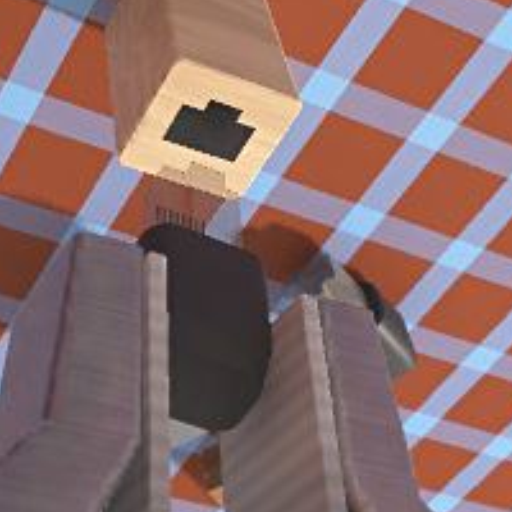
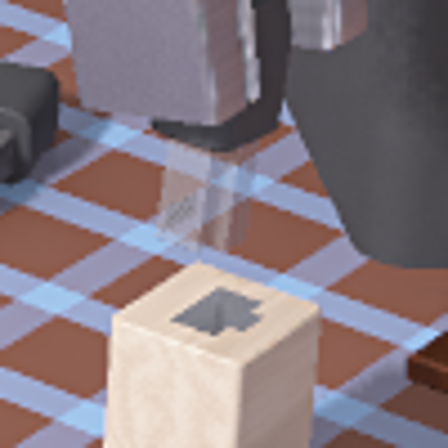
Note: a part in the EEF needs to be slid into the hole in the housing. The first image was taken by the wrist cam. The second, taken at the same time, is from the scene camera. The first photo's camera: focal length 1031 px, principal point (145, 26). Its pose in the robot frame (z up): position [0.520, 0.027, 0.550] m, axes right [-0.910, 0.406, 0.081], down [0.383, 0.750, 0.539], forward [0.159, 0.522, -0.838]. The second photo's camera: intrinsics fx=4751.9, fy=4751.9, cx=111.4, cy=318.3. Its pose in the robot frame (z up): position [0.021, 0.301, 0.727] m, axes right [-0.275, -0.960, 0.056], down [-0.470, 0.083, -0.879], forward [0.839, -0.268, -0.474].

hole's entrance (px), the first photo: (208, 133)
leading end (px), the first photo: (190, 194)
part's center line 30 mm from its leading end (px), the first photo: (193, 361)
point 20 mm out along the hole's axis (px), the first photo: (229, 230)
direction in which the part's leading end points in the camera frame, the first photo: [0.03, -0.50, 0.87]
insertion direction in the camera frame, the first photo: [-0.08, -0.54, 0.84]
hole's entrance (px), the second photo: (217, 311)
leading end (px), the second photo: (199, 235)
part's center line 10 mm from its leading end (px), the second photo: (209, 164)
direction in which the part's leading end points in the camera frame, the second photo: [-0.12, 0.92, 0.38]
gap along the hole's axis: 9.0 mm
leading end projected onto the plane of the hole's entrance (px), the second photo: (195, 295)
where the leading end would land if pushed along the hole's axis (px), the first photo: (183, 153)
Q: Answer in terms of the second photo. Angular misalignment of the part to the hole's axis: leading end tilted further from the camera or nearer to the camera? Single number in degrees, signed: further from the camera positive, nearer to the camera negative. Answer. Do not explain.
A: -6
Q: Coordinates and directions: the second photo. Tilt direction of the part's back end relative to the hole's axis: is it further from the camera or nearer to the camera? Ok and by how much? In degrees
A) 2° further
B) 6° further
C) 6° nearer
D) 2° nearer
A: B
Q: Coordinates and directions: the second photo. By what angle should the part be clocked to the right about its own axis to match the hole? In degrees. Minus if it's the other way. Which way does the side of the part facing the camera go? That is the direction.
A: -1
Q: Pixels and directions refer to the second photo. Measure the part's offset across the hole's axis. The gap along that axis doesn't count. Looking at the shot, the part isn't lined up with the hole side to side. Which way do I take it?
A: Right
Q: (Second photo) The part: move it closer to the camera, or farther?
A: Closer
